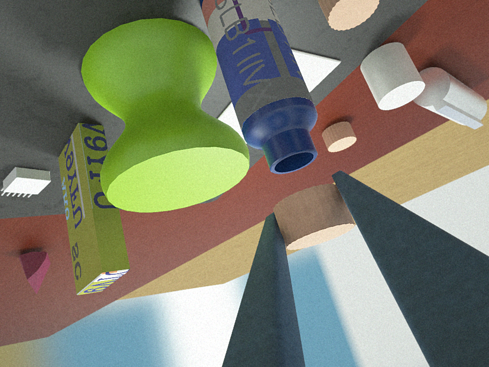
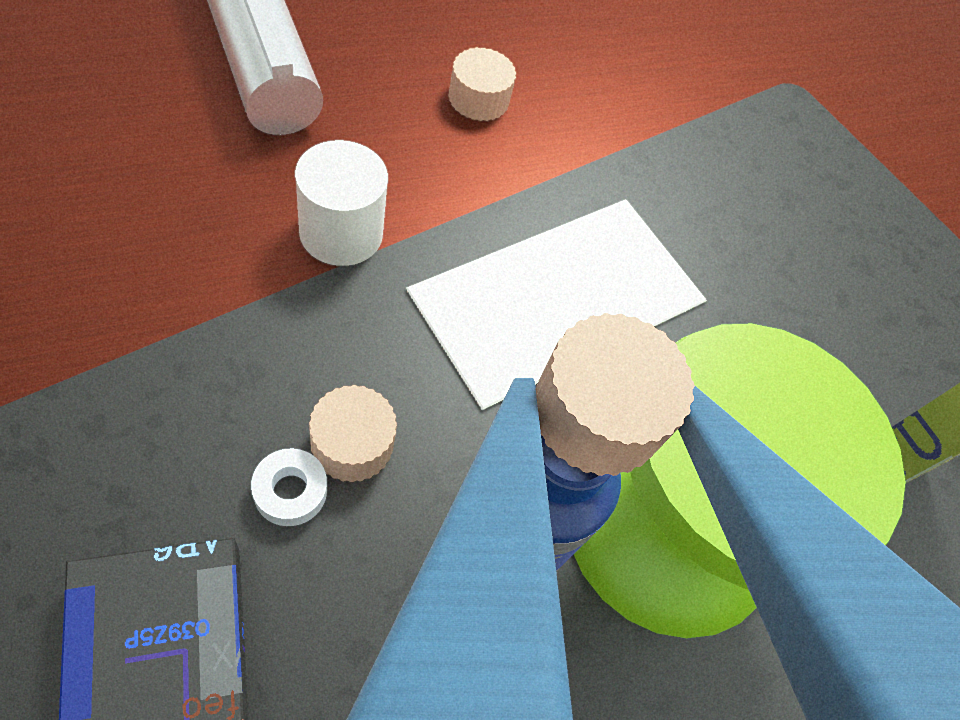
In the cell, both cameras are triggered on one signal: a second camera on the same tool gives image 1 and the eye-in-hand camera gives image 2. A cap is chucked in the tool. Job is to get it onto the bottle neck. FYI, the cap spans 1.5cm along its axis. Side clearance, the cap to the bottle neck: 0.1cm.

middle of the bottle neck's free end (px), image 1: [294, 162]
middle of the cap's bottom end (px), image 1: [306, 199]
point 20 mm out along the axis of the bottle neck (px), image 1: [311, 210]
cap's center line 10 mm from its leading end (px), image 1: [315, 224]
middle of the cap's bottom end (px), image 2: [598, 411]
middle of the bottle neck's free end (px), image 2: [574, 445]
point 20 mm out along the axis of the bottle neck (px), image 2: [603, 404]
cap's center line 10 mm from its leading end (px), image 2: [614, 388]
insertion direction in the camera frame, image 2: [-0.16, 0.48, 0.86]
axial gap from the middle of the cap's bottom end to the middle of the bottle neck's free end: 14.9 mm
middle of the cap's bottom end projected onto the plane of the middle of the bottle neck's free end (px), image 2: [577, 441]
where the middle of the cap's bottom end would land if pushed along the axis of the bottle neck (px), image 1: [293, 164]

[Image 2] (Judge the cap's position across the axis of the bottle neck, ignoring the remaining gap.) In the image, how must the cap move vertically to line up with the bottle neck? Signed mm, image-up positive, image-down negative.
-0.9 mm

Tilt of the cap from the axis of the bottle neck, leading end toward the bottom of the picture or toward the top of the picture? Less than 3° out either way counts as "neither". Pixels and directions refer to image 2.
neither

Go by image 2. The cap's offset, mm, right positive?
0.6 mm

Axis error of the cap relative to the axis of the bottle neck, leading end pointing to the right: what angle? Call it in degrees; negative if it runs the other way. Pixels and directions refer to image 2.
0

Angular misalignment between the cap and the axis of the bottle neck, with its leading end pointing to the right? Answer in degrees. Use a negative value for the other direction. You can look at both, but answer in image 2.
0

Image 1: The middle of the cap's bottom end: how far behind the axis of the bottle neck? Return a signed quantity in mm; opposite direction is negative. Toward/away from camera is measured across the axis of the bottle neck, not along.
1.0

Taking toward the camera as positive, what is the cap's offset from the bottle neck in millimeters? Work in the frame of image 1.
-1.0 mm

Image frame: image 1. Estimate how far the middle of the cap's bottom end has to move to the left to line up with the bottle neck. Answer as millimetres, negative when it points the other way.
-0.5
